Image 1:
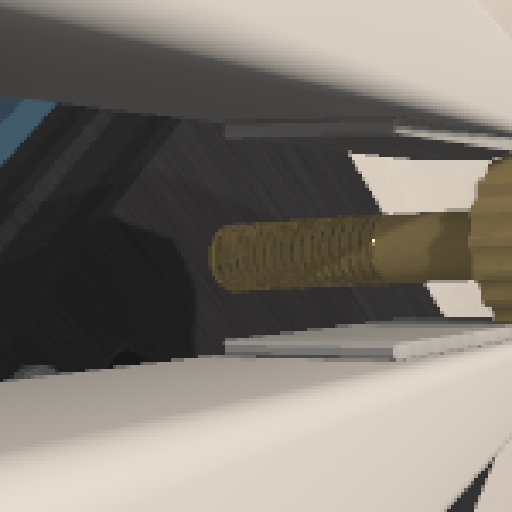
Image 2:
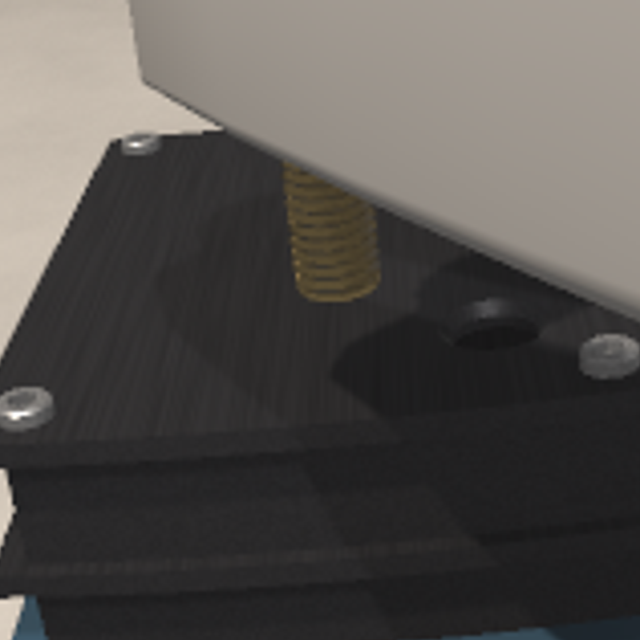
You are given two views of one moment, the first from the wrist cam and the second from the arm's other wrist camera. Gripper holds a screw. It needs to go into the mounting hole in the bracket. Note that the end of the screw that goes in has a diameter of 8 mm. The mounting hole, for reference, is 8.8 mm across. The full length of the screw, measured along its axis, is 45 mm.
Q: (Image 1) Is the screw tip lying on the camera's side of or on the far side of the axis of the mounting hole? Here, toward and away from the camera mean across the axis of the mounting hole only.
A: far side
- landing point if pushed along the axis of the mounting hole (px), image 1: (171, 259)
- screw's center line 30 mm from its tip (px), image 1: (454, 245)
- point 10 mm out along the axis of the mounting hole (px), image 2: (486, 229)
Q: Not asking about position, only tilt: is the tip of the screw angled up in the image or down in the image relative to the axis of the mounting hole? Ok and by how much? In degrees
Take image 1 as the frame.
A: down, 1°
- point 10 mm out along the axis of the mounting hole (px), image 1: (210, 388)
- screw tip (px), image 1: (232, 257)
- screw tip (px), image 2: (338, 284)
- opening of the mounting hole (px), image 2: (494, 323)
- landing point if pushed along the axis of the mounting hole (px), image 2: (349, 368)
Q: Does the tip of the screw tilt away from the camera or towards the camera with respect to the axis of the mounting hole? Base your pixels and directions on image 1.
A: away
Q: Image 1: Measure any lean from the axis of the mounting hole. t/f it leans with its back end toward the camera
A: true
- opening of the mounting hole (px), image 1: (138, 387)
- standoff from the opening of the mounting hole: 9 mm
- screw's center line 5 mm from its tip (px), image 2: (333, 234)
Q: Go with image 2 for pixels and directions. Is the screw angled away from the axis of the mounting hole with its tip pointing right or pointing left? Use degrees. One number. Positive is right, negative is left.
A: -1
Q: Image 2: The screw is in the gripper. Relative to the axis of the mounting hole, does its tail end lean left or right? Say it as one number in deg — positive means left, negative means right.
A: -1
